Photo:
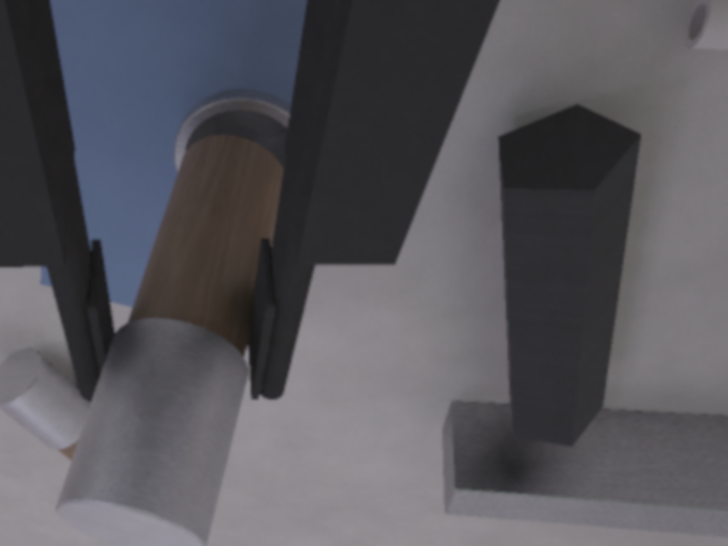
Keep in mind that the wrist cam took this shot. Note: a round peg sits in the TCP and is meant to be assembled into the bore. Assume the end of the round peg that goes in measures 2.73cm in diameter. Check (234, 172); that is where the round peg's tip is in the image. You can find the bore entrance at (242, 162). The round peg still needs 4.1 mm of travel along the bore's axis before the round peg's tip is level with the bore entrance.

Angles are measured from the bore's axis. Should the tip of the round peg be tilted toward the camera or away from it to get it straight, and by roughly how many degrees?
Away from the camera, 7°
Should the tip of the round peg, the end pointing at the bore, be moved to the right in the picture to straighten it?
No
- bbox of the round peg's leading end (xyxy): [190, 135, 280, 205]
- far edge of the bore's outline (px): (234, 208)
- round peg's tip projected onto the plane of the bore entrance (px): (236, 162)
